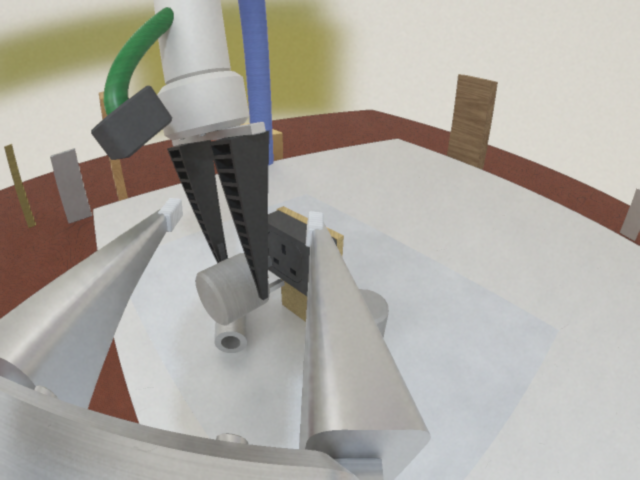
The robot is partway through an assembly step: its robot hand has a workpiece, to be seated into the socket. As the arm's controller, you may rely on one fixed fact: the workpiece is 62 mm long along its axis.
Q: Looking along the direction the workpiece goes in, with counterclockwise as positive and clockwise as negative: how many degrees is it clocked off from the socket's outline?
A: 13.0°
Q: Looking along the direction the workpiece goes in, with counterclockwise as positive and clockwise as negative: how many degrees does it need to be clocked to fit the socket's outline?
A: -13.0°
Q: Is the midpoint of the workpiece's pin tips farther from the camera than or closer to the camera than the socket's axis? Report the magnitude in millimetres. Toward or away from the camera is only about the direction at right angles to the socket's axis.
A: 7.4 mm farther
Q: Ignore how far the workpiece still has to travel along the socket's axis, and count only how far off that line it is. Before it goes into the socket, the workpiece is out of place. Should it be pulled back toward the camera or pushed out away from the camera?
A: Pulled back
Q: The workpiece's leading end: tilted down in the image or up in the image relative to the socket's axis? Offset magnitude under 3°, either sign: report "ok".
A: ok
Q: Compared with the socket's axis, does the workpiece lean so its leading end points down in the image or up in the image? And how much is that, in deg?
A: 0.7° down
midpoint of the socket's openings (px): [284, 257]
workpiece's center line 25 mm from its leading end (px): [247, 280]
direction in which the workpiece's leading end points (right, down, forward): [0.70, -0.36, 0.62]
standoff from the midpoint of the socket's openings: 10.8 mm
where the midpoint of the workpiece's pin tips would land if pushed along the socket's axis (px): [281, 262]
